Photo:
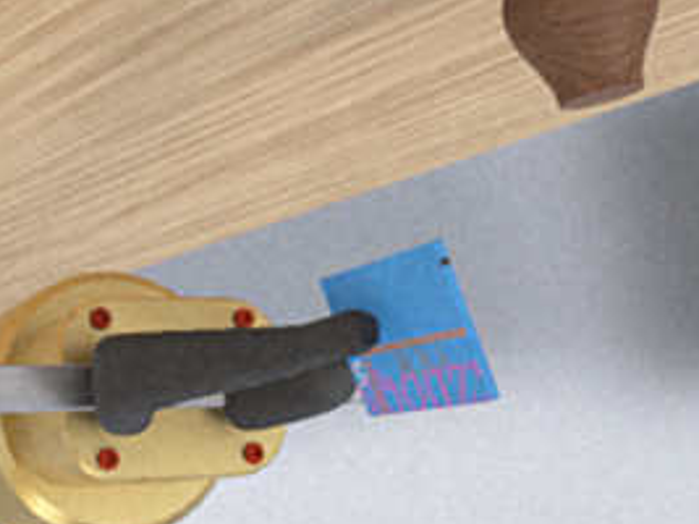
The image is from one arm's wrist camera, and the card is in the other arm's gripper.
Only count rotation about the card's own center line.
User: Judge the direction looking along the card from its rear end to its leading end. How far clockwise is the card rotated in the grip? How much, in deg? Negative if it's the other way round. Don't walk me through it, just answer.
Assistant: 18

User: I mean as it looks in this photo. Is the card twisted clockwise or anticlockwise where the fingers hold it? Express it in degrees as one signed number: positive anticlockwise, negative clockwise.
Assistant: 18
